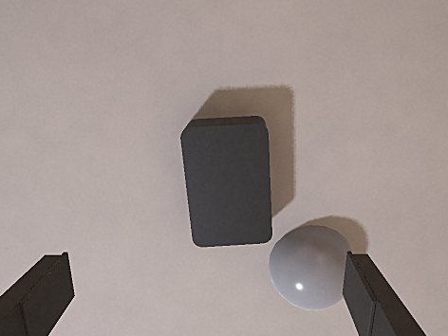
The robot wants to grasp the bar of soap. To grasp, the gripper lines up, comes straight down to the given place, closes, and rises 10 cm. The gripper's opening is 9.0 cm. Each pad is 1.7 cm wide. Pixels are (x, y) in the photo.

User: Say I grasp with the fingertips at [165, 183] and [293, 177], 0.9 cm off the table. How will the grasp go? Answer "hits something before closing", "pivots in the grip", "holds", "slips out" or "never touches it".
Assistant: holds
